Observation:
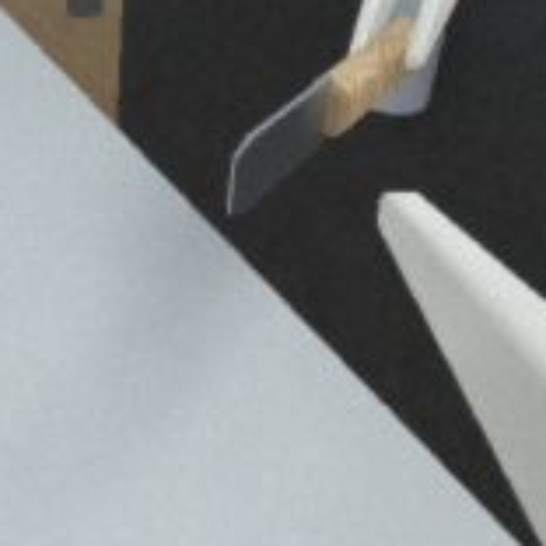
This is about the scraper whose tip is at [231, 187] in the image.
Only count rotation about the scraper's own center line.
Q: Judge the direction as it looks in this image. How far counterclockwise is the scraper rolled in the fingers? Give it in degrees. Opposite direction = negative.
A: -18.2

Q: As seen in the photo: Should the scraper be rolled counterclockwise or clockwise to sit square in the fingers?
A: Counterclockwise

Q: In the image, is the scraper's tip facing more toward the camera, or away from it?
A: Toward

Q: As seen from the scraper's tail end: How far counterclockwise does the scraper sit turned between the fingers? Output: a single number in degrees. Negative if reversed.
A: 18.2
